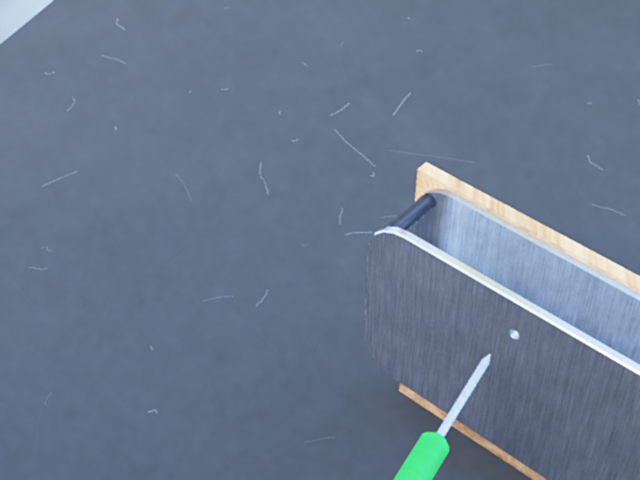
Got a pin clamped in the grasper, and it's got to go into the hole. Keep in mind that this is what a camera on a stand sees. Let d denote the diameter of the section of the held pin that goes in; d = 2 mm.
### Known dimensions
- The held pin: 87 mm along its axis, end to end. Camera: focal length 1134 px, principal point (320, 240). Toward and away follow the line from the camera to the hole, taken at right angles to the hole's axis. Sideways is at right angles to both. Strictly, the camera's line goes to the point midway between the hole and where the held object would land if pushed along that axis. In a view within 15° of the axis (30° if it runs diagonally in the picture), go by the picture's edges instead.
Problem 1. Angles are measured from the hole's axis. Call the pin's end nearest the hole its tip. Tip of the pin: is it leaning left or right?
Left.

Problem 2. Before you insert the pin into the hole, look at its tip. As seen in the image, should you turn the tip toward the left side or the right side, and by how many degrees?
The right side, 10 degrees

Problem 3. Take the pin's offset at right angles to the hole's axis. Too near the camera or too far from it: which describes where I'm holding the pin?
Too near the camera.

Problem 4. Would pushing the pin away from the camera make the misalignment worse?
No

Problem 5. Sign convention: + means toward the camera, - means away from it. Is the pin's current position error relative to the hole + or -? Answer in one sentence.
The error is +.

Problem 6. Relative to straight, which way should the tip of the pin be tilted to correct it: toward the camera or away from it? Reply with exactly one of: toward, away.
toward
